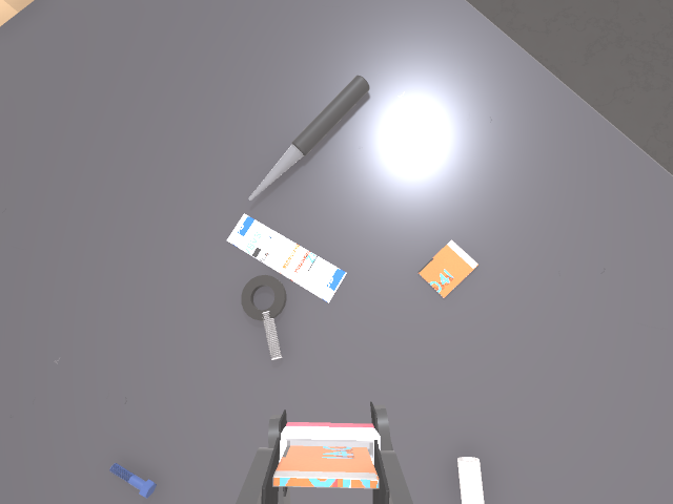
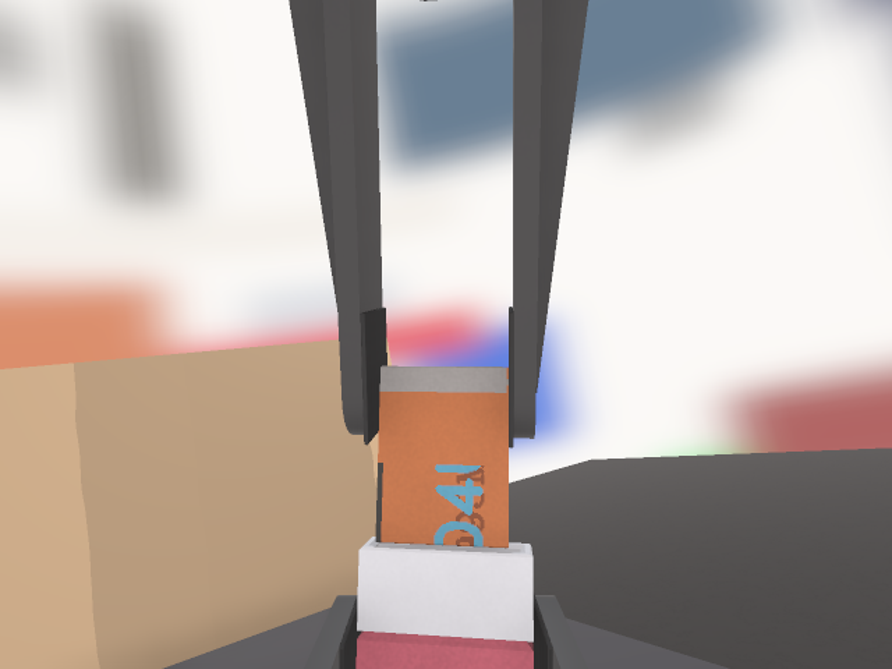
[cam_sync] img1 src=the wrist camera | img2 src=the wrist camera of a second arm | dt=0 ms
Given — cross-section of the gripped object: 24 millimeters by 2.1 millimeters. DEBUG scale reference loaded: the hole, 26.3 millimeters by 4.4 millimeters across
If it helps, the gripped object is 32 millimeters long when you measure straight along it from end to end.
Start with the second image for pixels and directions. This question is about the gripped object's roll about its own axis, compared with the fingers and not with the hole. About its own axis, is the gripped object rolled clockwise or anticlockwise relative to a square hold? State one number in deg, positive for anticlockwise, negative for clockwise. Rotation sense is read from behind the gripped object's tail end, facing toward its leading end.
0
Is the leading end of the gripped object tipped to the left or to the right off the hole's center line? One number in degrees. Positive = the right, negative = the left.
0
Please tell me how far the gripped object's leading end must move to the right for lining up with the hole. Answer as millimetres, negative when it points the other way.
+1.0
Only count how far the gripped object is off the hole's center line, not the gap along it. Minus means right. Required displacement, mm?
-1.0 mm
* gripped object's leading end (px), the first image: [326, 450]
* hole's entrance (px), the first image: [330, 449]
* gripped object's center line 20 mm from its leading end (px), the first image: [326, 468]
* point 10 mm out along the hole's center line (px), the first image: [330, 458]
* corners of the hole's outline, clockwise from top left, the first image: [286, 441], [373, 443], [373, 458], [286, 456]
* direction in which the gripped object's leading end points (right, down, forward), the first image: [-0.02, 0.24, 0.97]
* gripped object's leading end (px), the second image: [441, 544]
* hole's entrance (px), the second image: [447, 545]
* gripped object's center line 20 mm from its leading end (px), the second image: [443, 431]
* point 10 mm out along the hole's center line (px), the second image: [448, 488]
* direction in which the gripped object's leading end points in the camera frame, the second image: [-0.01, 0.99, -0.13]
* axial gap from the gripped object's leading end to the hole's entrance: 0.2 mm
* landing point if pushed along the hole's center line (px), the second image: [441, 544]
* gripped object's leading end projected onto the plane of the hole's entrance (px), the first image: [326, 450]
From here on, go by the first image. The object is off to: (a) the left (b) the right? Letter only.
a
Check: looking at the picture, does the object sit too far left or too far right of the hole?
Too far left
